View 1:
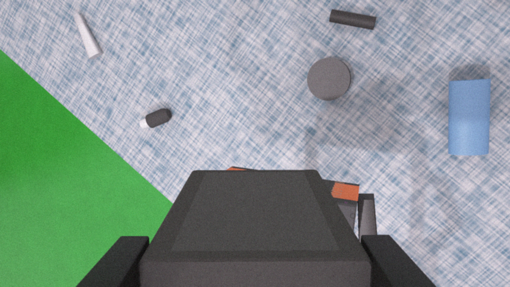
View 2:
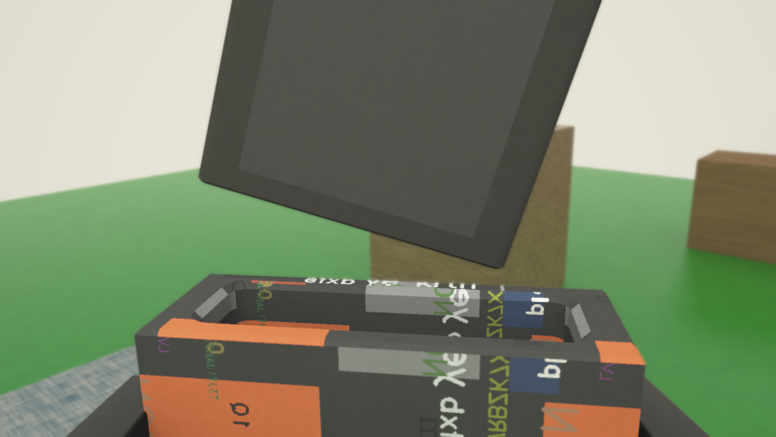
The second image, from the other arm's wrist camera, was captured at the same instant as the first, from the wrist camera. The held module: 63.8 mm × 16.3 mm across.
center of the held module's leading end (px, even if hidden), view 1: [254, 185]
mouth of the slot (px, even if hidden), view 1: [276, 218]
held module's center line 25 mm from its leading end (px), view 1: [254, 202]
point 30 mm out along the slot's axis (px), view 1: [260, 241]
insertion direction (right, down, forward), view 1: [0.29, -0.16, 0.94]
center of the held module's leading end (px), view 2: [354, 215]
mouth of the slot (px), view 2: [387, 307]
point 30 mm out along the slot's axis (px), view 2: [385, 140]
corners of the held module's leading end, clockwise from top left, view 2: [198, 181], [224, 166], [493, 246], [500, 270]
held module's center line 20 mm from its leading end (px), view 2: [380, 123]
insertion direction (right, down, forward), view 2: [0.01, 0.97, 0.25]
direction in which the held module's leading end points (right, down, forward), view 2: [-0.27, 0.92, 0.29]
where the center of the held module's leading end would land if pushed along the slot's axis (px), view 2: [356, 267]
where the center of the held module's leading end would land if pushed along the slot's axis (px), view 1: [261, 179]
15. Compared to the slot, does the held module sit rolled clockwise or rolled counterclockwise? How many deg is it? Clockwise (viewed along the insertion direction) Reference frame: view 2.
4 deg counterclockwise
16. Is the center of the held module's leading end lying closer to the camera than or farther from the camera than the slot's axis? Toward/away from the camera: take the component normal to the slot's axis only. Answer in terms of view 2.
farther
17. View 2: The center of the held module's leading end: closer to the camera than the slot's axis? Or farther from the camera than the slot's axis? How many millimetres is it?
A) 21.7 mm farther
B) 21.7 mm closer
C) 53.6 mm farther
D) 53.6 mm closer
A
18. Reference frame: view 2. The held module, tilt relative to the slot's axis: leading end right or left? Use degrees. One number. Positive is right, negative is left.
-16
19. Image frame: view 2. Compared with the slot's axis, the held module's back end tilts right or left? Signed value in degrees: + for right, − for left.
16
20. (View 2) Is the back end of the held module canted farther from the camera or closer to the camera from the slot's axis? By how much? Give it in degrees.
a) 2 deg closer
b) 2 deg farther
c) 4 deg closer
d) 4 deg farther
c
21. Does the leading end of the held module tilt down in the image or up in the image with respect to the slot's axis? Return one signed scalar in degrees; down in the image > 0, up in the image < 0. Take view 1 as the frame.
-2
